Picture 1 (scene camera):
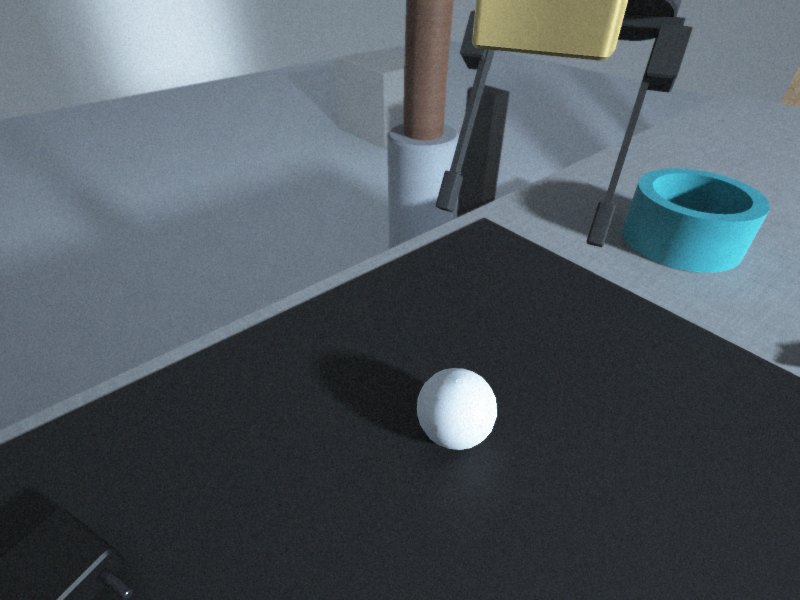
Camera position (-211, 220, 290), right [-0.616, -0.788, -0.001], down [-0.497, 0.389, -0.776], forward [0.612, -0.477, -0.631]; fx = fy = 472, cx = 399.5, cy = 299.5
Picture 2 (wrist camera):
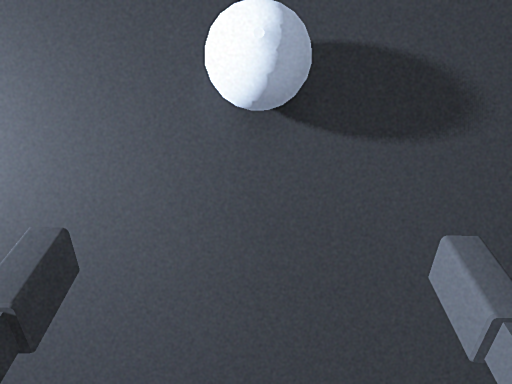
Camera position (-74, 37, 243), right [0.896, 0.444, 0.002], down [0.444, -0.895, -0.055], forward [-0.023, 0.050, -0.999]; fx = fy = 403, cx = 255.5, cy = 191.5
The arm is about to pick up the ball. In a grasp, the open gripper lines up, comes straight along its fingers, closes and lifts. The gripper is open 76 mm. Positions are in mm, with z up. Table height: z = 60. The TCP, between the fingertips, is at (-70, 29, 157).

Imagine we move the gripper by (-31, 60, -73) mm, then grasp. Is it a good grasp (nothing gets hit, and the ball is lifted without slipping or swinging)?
Yes.

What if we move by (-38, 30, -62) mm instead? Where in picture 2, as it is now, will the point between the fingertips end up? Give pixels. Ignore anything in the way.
(198, 118)

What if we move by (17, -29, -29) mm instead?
(263, 363)

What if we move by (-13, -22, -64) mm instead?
(198, 274)

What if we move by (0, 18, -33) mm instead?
(281, 188)

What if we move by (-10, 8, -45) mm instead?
(239, 203)

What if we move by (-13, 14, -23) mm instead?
(234, 179)

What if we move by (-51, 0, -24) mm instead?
(86, 161)
